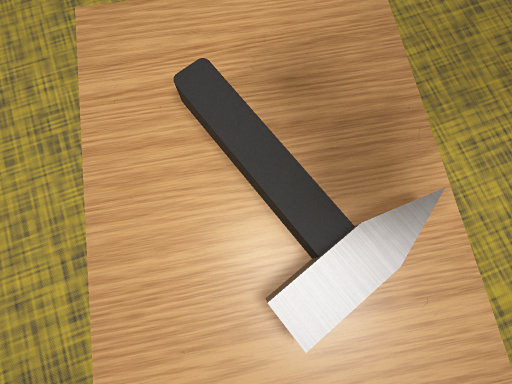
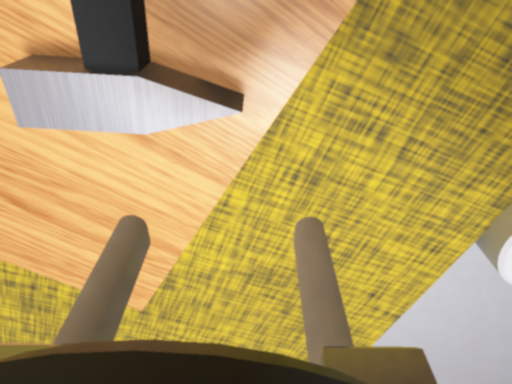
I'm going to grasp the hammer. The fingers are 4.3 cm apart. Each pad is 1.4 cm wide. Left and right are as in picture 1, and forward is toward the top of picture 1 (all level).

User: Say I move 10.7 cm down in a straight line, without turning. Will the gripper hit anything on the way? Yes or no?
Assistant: Yes
